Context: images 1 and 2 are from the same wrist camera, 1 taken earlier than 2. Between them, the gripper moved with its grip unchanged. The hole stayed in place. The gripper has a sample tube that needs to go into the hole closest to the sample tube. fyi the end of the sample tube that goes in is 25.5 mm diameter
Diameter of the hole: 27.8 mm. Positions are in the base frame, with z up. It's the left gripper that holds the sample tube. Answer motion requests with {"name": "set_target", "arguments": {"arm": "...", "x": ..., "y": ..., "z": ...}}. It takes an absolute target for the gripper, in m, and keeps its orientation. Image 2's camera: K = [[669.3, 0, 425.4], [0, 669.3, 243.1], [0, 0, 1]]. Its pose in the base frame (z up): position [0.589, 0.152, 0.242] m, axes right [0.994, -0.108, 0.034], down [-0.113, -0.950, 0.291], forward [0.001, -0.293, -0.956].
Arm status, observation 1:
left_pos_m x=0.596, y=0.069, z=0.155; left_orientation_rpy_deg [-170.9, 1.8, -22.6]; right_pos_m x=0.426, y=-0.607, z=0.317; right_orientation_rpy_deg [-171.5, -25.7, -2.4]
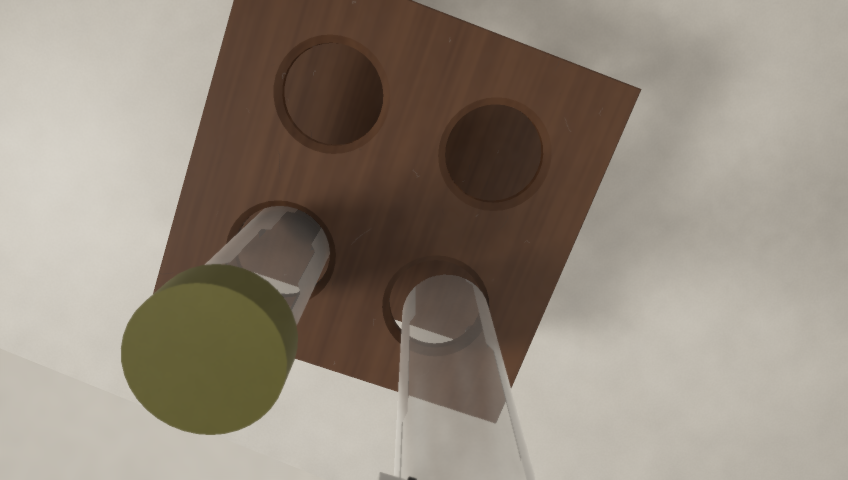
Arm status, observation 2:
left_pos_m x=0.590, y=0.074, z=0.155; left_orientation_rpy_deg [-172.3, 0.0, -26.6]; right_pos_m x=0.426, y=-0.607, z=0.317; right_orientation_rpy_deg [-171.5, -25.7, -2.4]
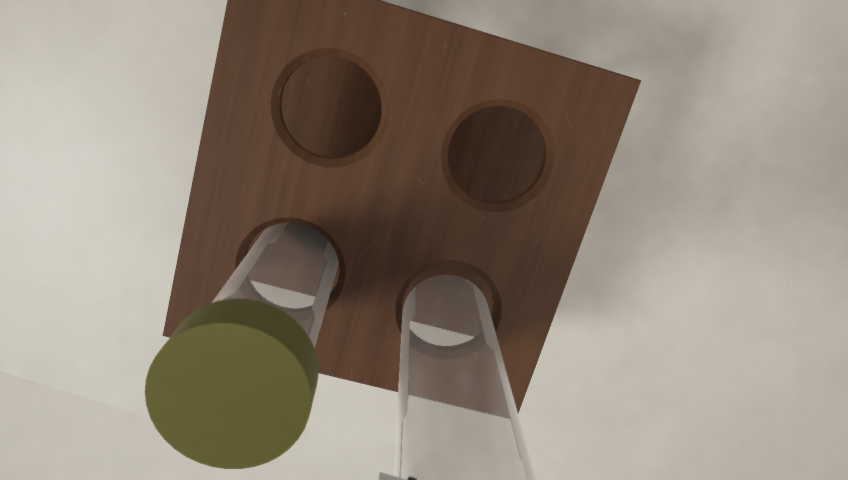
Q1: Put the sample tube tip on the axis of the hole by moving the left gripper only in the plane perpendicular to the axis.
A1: {"name": "set_target", "arguments": {"arm": "left", "x": 0.591, "y": 0.074, "z": 0.155}}
